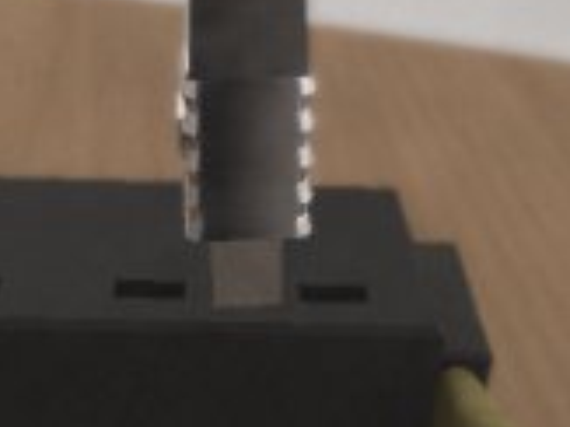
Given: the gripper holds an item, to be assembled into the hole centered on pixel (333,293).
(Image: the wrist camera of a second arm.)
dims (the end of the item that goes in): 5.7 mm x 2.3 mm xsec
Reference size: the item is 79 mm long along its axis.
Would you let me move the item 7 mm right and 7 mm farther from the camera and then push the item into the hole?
Not yet. Swing the item's back end 3 degrees right, pivoting on its leading end. Then make that move, and guide it straight in.

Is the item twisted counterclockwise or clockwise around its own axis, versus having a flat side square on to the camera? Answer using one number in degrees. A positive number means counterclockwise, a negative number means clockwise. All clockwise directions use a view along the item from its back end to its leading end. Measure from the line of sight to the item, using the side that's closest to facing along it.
4

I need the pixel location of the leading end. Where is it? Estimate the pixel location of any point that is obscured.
(246, 298)

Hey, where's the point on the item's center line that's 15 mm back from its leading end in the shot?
(245, 138)

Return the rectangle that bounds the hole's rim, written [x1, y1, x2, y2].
[297, 284, 369, 303]

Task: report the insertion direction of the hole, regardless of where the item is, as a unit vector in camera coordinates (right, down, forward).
[-0.06, 0.90, 0.43]

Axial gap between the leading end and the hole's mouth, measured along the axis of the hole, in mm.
3 mm

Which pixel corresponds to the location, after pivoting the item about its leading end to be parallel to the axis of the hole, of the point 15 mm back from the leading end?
(257, 138)

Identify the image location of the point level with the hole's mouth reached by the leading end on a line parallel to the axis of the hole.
(244, 330)

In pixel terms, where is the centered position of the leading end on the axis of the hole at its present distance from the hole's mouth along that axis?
(336, 263)
